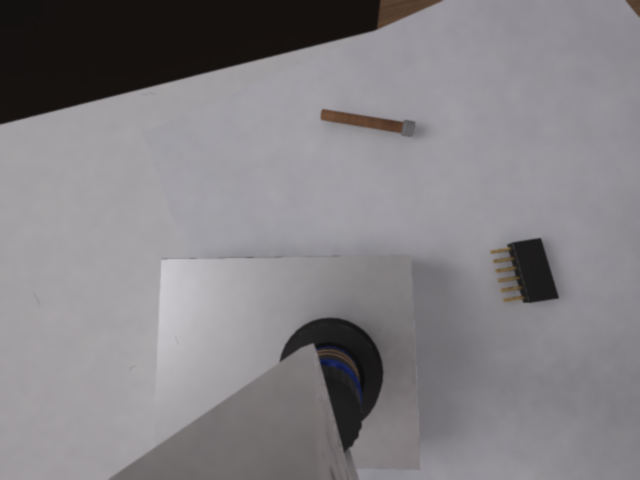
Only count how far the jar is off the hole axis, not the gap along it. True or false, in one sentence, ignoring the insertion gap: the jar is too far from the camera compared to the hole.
False, it is not too far from the camera.
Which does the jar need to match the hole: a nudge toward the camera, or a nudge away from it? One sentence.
It needs a nudge away from the camera.
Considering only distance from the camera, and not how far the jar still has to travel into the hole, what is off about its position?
It is too close to the camera
